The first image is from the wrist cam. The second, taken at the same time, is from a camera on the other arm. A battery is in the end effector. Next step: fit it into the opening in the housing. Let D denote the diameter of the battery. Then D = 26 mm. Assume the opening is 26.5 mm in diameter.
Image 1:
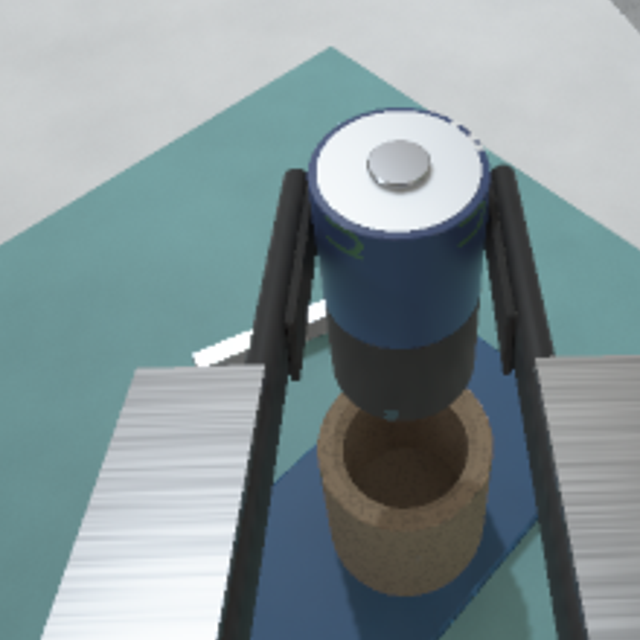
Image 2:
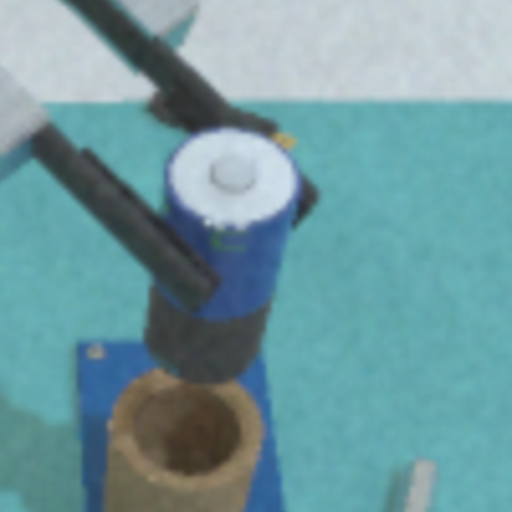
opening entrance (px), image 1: (405, 442)
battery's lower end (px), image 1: (403, 356)
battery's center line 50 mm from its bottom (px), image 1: (399, 167)
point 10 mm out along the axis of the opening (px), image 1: (405, 419)
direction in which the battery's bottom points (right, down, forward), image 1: [-0.02, 0.69, 0.72]
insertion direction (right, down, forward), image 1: [-0.02, 0.69, 0.72]
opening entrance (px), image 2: (187, 424)
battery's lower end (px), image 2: (202, 338)
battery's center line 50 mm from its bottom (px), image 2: (232, 176)
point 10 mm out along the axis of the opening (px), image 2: (191, 400)
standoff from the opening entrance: 33.6 mm
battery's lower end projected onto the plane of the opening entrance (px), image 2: (187, 424)
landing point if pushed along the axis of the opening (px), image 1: (405, 442)
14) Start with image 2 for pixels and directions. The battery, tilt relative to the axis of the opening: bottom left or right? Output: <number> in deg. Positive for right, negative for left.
-0.2
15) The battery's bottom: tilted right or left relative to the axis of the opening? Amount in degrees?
left, 0.2°
